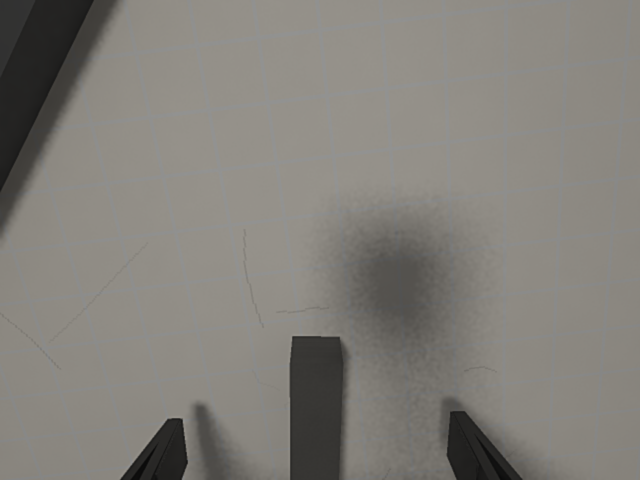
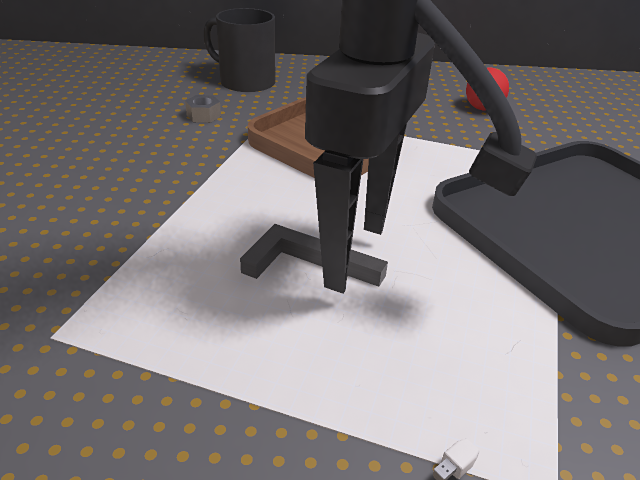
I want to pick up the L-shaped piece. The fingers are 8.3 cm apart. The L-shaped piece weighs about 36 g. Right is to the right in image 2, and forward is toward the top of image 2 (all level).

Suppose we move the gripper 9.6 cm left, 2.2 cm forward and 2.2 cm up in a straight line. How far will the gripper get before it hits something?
All the way
